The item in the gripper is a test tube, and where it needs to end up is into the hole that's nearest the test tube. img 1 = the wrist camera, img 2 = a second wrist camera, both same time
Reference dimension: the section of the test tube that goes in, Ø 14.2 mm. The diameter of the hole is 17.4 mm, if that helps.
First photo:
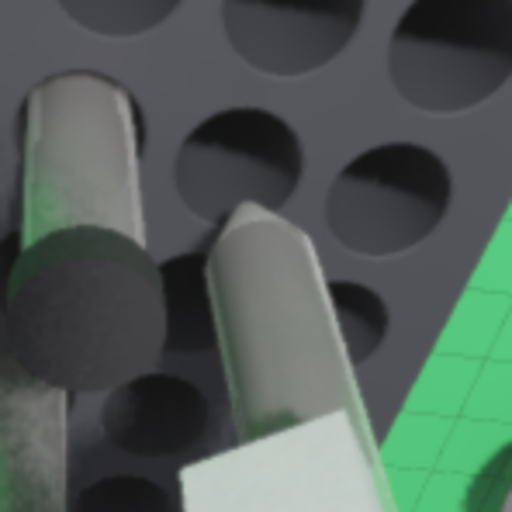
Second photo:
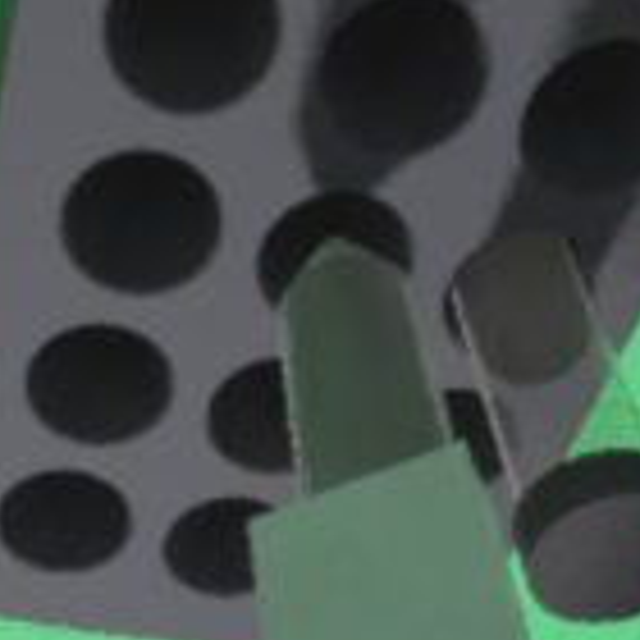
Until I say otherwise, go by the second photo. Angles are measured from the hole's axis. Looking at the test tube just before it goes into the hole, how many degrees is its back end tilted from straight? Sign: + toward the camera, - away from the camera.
+3°
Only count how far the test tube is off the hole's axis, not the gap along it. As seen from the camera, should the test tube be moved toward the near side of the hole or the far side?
far
